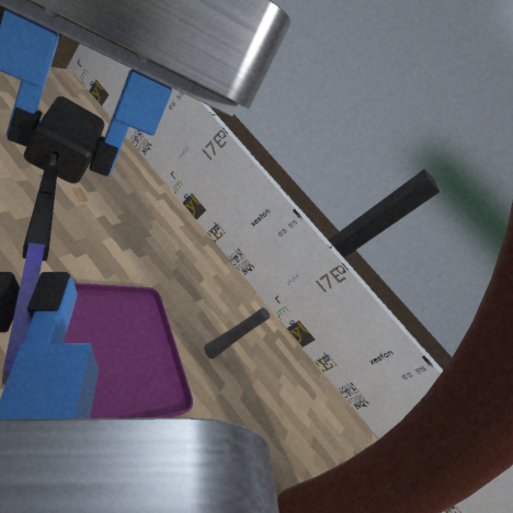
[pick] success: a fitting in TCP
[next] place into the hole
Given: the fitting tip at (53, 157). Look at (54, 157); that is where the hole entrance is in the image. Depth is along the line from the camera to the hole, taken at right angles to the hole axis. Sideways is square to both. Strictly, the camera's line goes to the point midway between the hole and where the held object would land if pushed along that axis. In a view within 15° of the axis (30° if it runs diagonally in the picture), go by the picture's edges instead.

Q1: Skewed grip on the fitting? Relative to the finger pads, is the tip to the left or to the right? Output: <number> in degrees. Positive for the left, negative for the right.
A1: 5

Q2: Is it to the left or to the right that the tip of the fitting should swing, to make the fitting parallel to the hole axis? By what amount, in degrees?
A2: 11 degrees right

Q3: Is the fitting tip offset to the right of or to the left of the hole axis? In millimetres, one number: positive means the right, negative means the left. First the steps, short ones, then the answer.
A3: Tip at (53, 157), hole at (54, 157)
Gap along the axis ≈ 0.6 mm
Pushed straight in, it lands at (53, 157)
Its miss has a component of 0.5 px to the left
Scale that way ≈ 2.61 px/mm
Offset = 0.5 / 2.61 = 0.2 mm
Final answer: -0.2

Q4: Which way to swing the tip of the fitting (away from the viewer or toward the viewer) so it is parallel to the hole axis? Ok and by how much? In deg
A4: 7 degrees away
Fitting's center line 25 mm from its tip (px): (45, 202)
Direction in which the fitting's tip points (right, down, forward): [-0.10, -0.79, 0.61]
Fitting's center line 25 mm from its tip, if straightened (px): (34, 192)
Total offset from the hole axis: 0.3 mm
